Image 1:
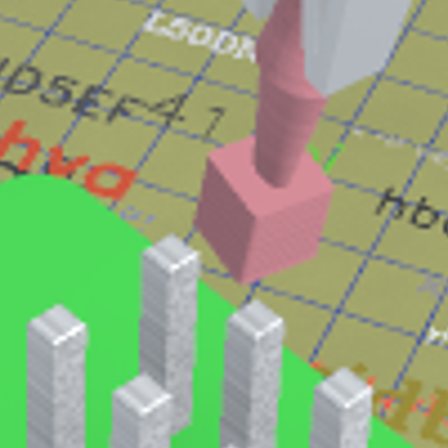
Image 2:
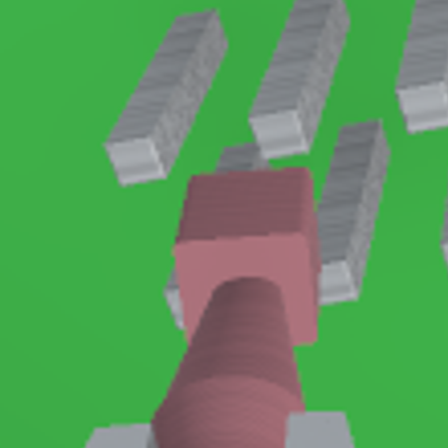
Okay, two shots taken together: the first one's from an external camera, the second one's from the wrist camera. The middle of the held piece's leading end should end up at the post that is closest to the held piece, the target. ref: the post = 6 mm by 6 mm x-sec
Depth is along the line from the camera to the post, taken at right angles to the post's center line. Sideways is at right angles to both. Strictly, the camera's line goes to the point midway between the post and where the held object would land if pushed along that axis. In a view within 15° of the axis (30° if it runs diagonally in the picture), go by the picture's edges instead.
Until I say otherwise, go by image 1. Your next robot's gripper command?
Swing the held piece's back end 7° left and 5° farther from the camera, pivoting on its leading end. Roll it 11° counterclockwise, as seen from its back end. Move the held piece 1 mm right and 1 mm farther from the camera. Then slide it straight on.
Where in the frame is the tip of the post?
(255, 317)
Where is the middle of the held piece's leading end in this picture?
(254, 239)
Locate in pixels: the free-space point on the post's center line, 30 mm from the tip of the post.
(266, 164)
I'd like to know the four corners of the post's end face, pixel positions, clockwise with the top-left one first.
(230, 316), (256, 299), (280, 318), (255, 335)
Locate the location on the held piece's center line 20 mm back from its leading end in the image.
(277, 144)
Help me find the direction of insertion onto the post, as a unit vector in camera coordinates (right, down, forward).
[-0.10, 0.77, 0.63]
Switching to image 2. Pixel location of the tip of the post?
(278, 137)
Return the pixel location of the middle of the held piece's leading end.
(256, 222)
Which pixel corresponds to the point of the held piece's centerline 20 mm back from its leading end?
(243, 324)
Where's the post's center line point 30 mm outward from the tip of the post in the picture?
(225, 283)
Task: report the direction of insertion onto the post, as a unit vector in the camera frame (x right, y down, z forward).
[0.02, -0.46, 0.89]
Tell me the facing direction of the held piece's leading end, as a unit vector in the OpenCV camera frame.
[-0.10, -0.41, 0.91]
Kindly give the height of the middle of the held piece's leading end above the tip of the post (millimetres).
17
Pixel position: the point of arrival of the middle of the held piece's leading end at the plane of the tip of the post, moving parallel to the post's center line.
(282, 147)
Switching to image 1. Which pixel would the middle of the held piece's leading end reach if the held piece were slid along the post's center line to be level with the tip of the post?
(249, 322)
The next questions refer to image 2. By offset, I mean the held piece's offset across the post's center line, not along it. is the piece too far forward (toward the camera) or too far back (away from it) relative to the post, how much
too far back, 1 mm
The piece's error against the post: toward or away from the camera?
Away
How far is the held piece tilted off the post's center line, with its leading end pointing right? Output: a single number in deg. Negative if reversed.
-6
